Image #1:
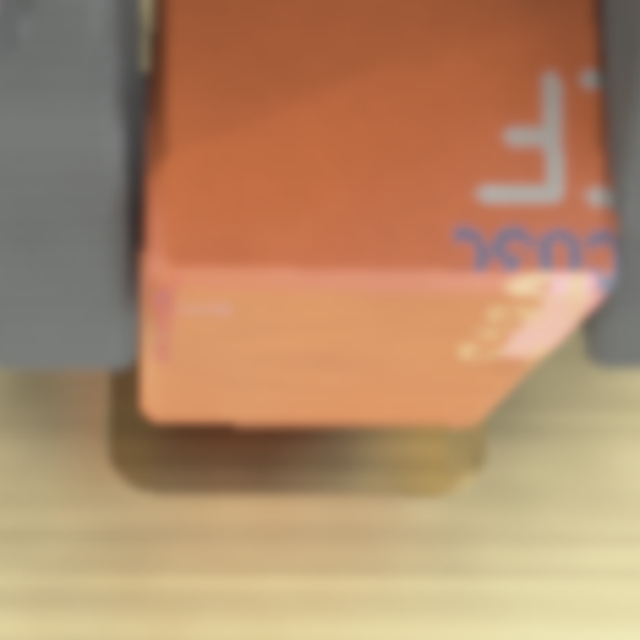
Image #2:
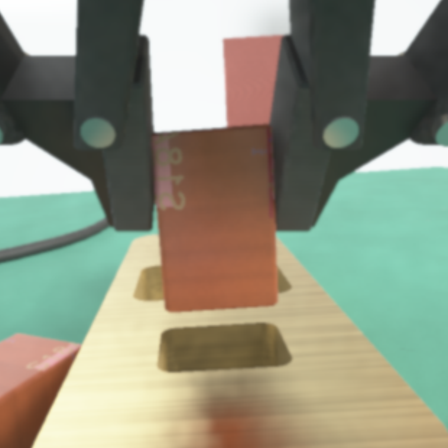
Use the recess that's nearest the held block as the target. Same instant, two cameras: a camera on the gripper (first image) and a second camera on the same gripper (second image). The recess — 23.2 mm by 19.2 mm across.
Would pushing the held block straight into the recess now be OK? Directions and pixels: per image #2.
Yes. It's lined up and straight, so push it straight in.
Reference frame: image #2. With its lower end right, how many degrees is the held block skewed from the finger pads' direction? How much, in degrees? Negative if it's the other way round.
4
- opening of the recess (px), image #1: x=296, y=339
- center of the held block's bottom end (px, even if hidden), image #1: x=312, y=294
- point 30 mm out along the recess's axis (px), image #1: x=352, y=190
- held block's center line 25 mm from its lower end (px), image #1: x=369, y=147
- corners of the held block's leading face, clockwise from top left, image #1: x=156, y=175, x=464, y=182, x=470, y=416, x=153, y=411
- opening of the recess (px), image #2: x=221, y=345
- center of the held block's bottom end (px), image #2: x=218, y=296
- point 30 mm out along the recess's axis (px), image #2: x=213, y=182
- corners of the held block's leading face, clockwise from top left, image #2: x=170, y=287, x=261, y=281, x=274, y=306, x=168, y=313
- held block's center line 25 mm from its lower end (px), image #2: x=210, y=156
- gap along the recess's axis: 9.6 mm
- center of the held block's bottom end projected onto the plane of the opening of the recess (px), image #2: x=221, y=345
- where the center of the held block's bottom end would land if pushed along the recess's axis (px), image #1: x=297, y=333
